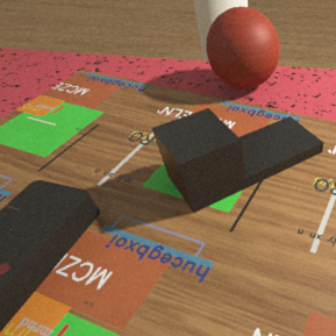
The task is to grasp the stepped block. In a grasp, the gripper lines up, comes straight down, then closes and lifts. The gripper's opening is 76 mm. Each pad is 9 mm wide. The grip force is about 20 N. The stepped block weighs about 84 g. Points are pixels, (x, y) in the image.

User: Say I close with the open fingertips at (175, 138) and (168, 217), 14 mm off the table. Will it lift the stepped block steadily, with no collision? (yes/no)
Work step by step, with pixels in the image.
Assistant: Way in: clear.
The fingers overlap it by 26 mm from their tips.
They meet a corner or a slope.
That's too steep for friction to hold.
Answer: no
